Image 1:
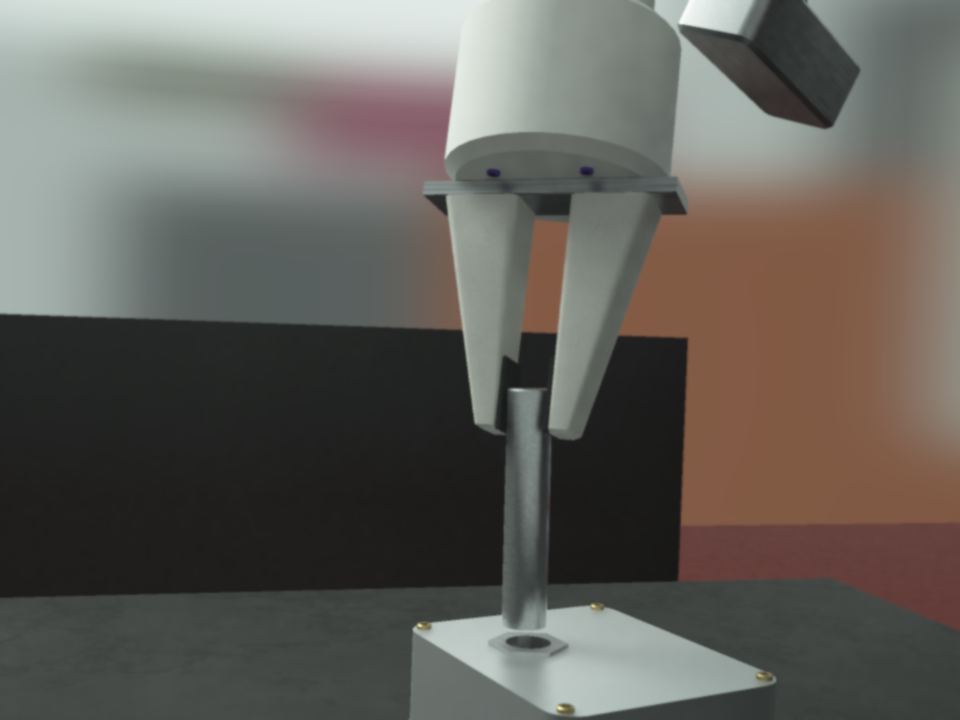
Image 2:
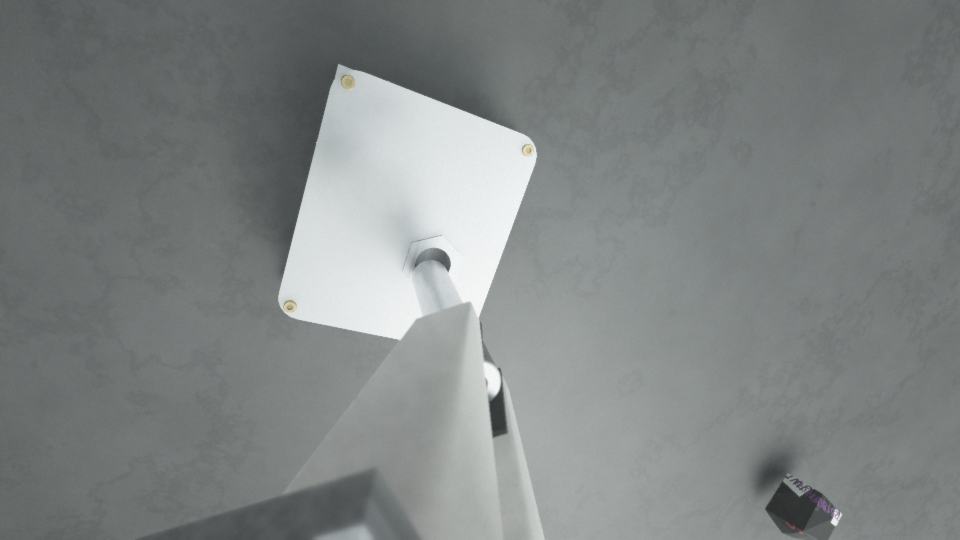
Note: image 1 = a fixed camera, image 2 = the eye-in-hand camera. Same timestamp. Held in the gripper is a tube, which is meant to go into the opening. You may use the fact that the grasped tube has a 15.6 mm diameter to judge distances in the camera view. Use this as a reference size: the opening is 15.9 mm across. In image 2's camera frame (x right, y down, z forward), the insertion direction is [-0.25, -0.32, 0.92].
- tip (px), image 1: (524, 624)
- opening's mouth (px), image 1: (528, 642)
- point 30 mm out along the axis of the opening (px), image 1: (531, 556)
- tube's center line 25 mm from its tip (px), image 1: (525, 553)
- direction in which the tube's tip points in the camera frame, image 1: [-0.02, 1.00, 0.02]
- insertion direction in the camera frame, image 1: [-0.04, 1.00, 0.03]
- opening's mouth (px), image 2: (433, 264)
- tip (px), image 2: (430, 277)
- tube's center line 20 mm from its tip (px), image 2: (437, 295)
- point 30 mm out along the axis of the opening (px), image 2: (444, 289)
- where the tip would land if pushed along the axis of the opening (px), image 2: (428, 273)
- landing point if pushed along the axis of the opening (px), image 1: (523, 638)
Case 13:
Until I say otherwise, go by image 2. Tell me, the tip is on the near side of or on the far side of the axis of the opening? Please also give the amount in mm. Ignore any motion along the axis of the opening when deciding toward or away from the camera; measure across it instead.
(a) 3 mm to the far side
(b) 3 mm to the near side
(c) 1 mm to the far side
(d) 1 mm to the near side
a
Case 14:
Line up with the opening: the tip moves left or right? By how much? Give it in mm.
right, 3 mm
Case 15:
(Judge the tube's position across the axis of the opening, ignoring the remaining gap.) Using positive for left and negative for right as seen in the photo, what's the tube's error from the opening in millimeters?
+3 mm
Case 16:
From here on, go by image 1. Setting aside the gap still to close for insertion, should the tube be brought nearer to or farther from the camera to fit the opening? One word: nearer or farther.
nearer
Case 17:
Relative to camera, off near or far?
Far
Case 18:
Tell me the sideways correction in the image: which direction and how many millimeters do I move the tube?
Right, 2 mm
